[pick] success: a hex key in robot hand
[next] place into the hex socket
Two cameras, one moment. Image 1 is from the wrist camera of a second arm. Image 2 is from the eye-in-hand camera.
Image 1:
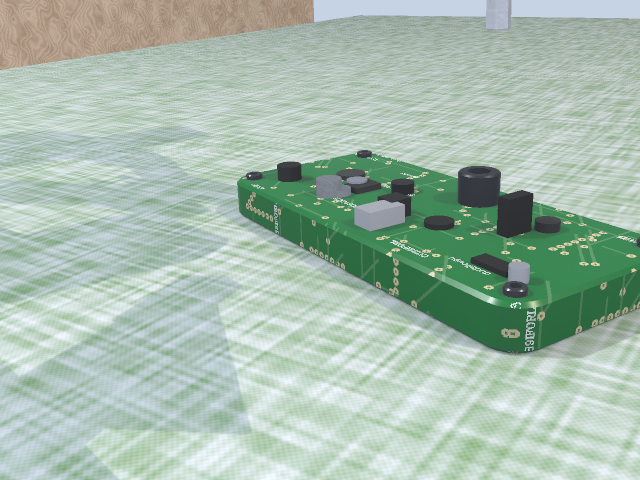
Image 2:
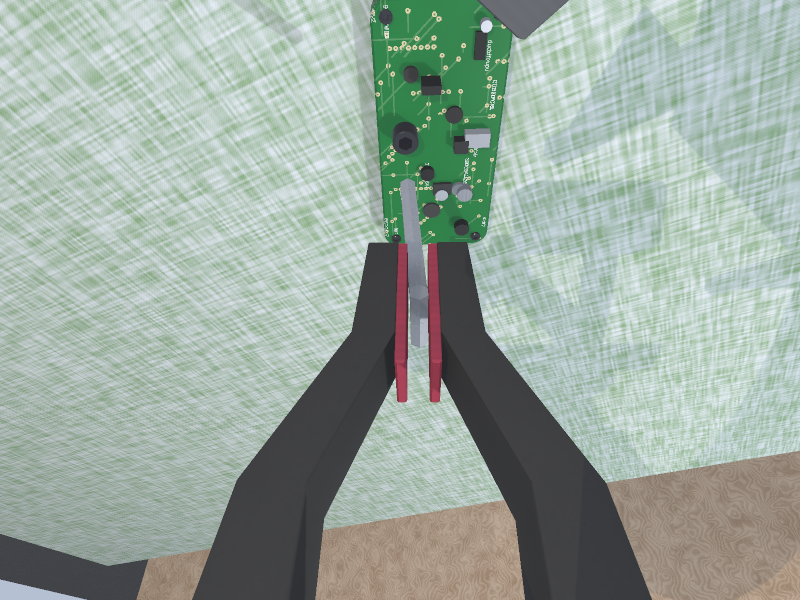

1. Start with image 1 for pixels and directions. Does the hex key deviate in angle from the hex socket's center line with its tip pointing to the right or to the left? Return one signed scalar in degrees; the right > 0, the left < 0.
1

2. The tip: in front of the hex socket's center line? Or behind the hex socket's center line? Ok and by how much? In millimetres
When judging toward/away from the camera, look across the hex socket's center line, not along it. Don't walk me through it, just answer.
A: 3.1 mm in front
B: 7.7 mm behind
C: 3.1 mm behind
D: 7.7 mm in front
A

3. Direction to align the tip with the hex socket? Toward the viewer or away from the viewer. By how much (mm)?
3.1 mm away

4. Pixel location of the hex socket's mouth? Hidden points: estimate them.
(479, 170)

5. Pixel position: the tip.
(498, 29)

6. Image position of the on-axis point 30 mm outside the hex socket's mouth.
(484, 43)

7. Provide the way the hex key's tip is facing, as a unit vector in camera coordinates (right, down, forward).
[0.07, 0.93, 0.36]

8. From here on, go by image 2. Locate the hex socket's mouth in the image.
(405, 143)

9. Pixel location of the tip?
(407, 184)

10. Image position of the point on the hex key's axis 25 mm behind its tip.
(412, 233)

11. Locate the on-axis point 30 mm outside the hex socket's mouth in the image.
(407, 189)

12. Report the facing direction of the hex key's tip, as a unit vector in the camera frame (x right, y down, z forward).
[-0.05, -0.74, 0.67]

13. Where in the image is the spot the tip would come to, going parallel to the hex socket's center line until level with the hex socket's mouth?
(405, 133)

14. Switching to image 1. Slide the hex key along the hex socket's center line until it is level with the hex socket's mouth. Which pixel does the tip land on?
(492, 174)
